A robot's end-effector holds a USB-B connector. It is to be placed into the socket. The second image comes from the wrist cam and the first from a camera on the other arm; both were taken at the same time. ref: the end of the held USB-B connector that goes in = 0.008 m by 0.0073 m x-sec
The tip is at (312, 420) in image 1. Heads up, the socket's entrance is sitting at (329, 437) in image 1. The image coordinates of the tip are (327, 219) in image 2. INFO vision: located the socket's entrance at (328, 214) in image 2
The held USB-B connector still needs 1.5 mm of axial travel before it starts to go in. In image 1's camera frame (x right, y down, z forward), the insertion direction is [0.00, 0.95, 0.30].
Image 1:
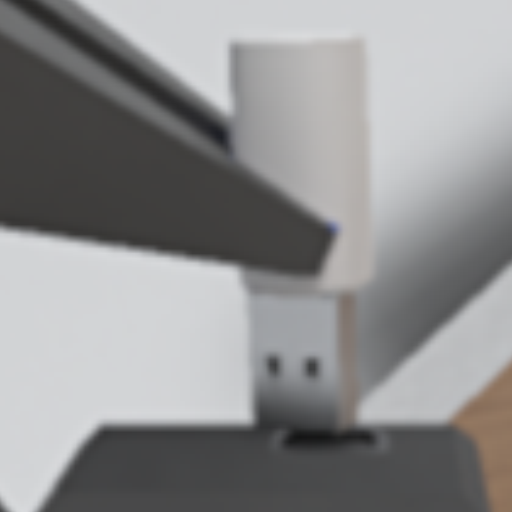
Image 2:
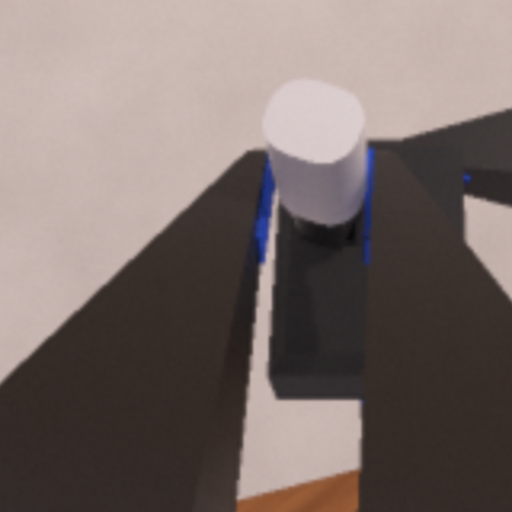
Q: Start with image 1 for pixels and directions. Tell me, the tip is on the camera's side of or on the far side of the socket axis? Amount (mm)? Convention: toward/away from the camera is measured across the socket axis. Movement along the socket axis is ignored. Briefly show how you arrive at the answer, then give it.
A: Image 1: tip at (312, 420), socket at (329, 437)
Image 2: tip at (327, 219), socket at (328, 214)
Let g be the gap along the axis, d the offset away from image 1's camera, and s the offset to the right in image 1
s ≈ -1.5 mm
In image 1 it looks 1.5 mm out along the axis: 0.97 g + 0.25 d = 1.5
In image 2 it looks -0.3 mm across the axis (right is positive): -0.99 d + 0.14 s = -0.3
Solving: g = 1.5 mm, d = 0.1 mm
Answer: Far side, 0.1 mm
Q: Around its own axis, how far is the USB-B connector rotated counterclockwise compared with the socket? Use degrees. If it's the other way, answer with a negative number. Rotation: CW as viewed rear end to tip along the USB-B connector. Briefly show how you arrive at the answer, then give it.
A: Across its tip, its midline runs from (269, 418) to (355, 423)
Matched to the socket, that would run from (266, 421) to (358, 419)
So it's rolled about 20° clockwise
Answer: -20
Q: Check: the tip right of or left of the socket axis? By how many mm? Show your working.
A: Tip at (312, 420), socket at (329, 437)
Gap along the axis ≈ 1.5 mm
Pushed straight in, it lands at (312, 437)
Its miss has a component of 17.4 px left
Scale that way ≈ 11.52 px/mm
Offset = 17.4 / 11.52 = 1.5 mm
Answer: Left, 1.5 mm
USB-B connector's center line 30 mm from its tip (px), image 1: (298, 66)
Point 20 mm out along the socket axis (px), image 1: (327, 207)
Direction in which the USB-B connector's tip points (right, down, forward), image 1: [0.02, 0.95, 0.31]
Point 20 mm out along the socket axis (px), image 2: (319, 153)
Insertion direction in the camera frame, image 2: [-0.02, 0.46, 0.89]
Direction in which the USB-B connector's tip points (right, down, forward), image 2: [-0.03, 0.44, 0.90]
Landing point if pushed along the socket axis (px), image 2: (327, 223)
